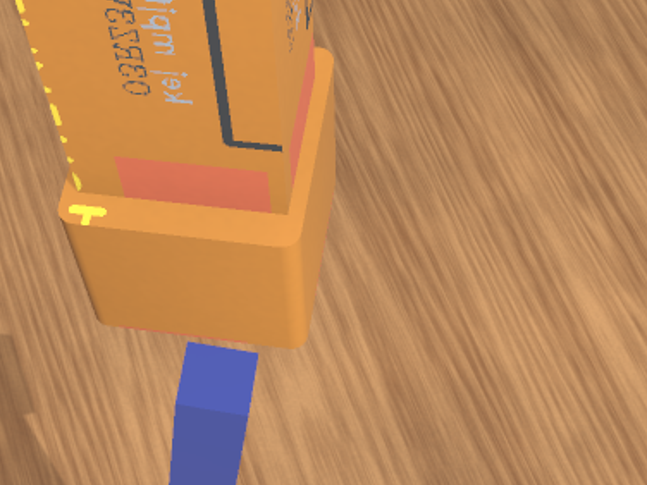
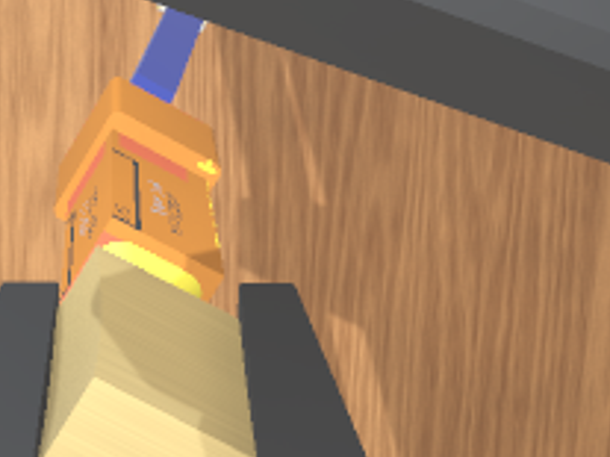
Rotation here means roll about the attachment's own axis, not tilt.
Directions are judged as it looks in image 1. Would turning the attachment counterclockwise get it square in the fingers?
Yes

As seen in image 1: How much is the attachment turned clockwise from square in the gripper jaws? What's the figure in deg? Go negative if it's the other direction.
30

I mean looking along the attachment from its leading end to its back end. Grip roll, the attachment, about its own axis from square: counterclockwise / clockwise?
Counterclockwise
